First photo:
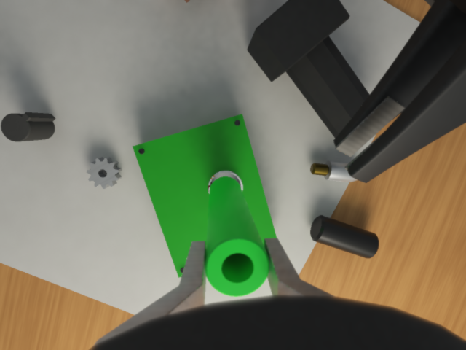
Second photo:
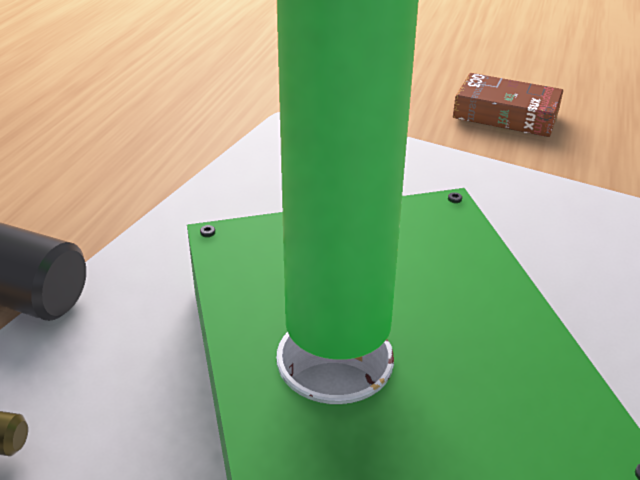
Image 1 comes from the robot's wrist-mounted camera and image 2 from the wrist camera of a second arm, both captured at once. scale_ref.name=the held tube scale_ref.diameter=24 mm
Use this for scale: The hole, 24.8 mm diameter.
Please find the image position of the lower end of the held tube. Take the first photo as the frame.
(225, 192)

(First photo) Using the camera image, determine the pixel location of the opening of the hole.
(225, 188)

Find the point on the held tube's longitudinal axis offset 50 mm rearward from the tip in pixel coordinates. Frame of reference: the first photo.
(228, 212)

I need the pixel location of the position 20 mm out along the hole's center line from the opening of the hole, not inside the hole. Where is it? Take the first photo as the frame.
(226, 194)

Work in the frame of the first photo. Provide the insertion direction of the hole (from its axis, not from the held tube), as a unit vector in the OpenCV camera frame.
[-0.06, -0.17, 0.98]

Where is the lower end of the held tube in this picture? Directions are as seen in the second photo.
(338, 321)

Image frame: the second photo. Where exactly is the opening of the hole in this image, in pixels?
(335, 354)

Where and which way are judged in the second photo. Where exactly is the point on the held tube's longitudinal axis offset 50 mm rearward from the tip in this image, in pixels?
(343, 123)

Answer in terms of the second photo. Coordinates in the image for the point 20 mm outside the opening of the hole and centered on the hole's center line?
(337, 289)

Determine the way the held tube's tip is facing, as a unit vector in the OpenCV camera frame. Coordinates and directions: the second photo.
[-0.01, 0.81, 0.59]

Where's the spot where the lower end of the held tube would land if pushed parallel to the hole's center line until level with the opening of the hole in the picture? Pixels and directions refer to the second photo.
(337, 350)

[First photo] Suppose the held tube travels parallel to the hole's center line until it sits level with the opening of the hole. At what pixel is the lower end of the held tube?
(224, 189)

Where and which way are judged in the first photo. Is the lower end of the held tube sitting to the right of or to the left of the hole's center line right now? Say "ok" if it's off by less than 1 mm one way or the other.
ok

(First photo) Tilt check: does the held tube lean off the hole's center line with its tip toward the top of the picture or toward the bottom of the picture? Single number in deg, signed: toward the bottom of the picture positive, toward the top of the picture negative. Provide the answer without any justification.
-1

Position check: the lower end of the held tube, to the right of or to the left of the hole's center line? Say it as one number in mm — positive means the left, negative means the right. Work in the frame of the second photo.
-0.5

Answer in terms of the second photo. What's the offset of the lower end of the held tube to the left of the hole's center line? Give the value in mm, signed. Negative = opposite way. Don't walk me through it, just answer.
-0.5
